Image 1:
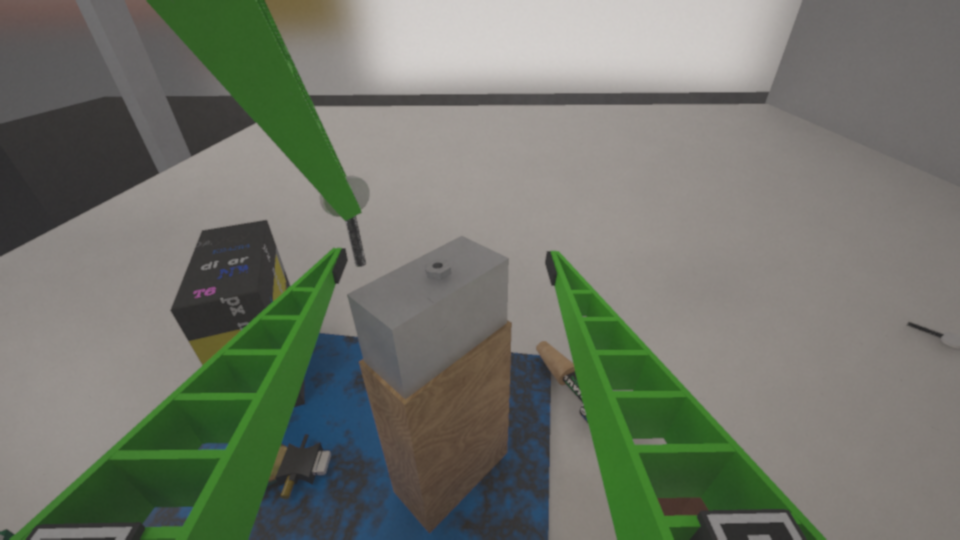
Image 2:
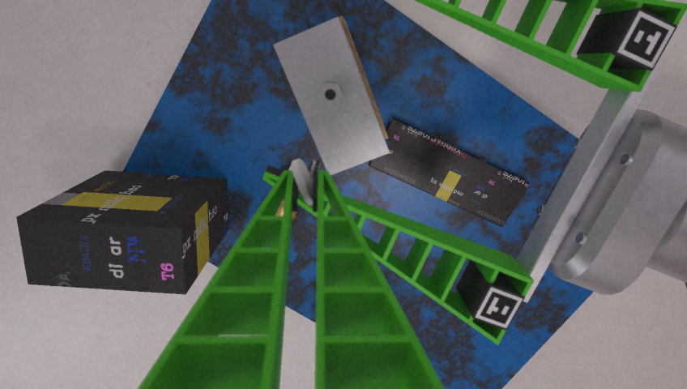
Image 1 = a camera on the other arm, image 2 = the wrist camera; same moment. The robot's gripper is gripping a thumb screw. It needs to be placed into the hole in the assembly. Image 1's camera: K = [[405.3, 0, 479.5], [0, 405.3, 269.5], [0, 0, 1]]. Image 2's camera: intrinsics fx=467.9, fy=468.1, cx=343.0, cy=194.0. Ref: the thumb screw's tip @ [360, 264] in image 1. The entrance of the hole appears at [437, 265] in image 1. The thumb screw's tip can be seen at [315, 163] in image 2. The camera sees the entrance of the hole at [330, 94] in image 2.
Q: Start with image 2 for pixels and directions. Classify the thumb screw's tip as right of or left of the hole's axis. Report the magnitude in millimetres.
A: Left, 5.7 mm
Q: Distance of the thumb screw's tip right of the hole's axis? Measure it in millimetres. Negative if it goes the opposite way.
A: -5.7
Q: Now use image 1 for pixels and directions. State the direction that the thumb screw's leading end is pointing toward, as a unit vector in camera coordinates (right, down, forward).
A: [0.04, 0.86, 0.51]
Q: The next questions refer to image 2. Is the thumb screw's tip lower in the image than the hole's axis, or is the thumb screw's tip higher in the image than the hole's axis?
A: Lower
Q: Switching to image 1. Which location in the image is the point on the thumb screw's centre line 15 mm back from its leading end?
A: [352, 225]
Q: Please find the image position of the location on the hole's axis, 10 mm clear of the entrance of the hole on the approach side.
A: [435, 242]
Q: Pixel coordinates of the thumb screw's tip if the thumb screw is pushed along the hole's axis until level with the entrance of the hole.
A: [363, 275]
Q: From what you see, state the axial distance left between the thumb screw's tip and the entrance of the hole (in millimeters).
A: 4.6 mm
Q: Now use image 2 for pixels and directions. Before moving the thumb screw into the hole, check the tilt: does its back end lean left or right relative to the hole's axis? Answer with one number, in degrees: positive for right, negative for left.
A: -4
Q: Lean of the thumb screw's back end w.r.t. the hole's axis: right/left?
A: Left
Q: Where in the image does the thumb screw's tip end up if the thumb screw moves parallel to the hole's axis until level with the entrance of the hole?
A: [316, 160]
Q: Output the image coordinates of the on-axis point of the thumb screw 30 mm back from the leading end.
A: [302, 185]
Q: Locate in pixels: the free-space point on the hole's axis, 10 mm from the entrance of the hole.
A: [328, 97]
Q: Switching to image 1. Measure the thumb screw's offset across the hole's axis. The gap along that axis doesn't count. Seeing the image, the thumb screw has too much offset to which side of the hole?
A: The left
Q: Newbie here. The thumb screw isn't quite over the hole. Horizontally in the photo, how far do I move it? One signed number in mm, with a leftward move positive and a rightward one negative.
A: -26.8 mm
